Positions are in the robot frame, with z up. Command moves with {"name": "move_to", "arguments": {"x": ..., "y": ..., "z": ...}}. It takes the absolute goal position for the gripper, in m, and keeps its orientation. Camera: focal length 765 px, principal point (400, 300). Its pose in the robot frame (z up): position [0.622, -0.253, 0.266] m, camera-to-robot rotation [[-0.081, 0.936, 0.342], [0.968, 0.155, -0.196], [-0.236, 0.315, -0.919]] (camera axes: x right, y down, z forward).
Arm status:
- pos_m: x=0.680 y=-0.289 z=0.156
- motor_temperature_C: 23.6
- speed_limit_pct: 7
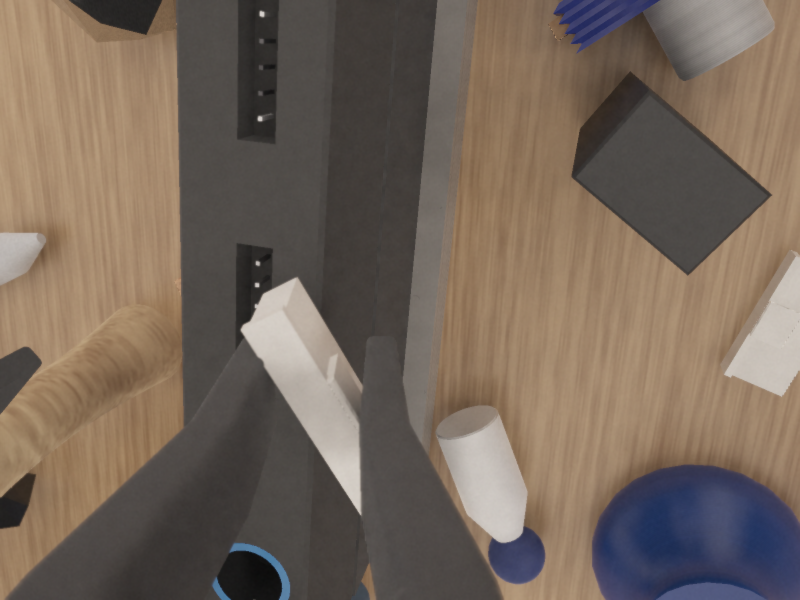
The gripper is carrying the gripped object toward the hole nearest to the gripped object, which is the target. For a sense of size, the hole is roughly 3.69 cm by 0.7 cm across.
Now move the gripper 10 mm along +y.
{"name": "move_to", "arguments": {"x": 0.680, "y": -0.279, "z": 0.156}}
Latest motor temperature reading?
23.6 C
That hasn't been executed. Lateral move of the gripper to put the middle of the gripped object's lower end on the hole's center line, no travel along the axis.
{"name": "move_to", "arguments": {"x": 0.679, "y": -0.306, "z": 0.156}}
